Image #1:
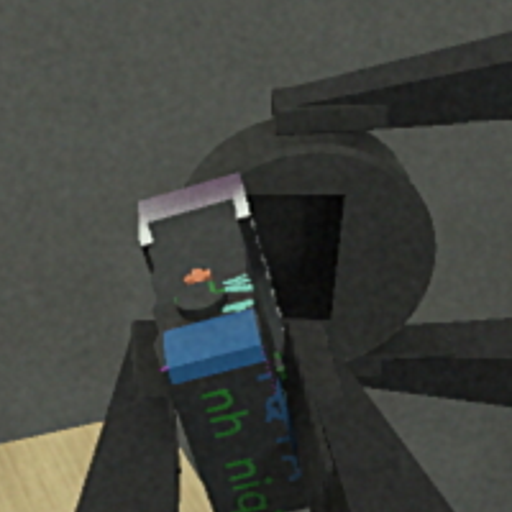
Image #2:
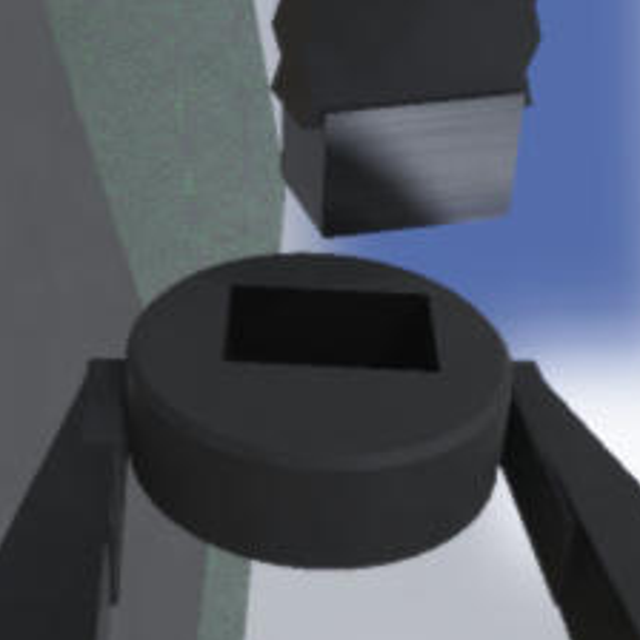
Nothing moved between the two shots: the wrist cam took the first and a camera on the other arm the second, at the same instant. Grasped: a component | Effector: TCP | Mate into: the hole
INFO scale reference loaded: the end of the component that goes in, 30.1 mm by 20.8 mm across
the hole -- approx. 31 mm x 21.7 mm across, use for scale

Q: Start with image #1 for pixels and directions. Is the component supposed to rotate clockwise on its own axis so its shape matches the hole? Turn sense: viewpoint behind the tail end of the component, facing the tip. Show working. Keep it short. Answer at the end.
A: Across its tip, its midline runs from (161, 259) to (254, 234)
Matched to the hole, that would run from (160, 246) to (256, 247)
So it's rolled about 18° counterclockwise
Answer: Yes
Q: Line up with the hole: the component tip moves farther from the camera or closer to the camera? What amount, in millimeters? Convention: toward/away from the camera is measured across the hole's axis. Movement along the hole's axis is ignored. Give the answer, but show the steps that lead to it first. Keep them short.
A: Image #1: tip at (208, 247), hole at (288, 258)
Image #2: tip at (390, 200), hole at (329, 326)
Let g be the gap along the axis, d the offset away from image #1's camera, and s the offset to the right in image #1
s ≈ -15.8 mm
In image #1 it looks -6.9 mm out along the axis: 0.49 g + 0.87 d + 0.06 s = -6.9
In image #2 it looks 20.6 mm out along the axis: 0.84 g - 0.17 d - 0.51 s = 20.6
Solving: g = 12.2 mm, d = -13.7 mm
Answer: 13.7 mm farther
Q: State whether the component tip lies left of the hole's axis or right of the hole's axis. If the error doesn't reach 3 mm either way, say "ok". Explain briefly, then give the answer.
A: Tip at (208, 247), hole at (288, 258)
Gap along the axis ≈ 12.2 mm
Pushed straight in, it lands at (203, 221)
Its miss has a component of 73.6 px left
Scale that way ≈ 4.65 px/mm
Offset = 73.6 / 4.65 = 15.8 mm
Answer: Left
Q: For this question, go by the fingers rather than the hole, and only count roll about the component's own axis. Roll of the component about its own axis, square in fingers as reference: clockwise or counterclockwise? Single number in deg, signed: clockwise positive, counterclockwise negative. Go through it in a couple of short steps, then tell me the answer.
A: Across its tip, its midline runs from (161, 259) to (254, 234)
Square in the fingers, that would run from (160, 246) to (256, 247)
So it's rolled about 18° counterclockwise
Answer: -18
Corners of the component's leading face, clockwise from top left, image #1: (141, 200), (236, 173), (271, 291), (181, 315)
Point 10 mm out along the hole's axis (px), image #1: (295, 280)
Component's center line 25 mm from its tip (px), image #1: (218, 309)
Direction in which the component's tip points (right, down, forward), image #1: [0.03, -0.48, 0.88]
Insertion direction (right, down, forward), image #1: [0.02, -0.46, 0.88]
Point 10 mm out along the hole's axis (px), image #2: (333, 268)
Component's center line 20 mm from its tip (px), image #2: (399, 81)
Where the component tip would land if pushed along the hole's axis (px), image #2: (384, 266)
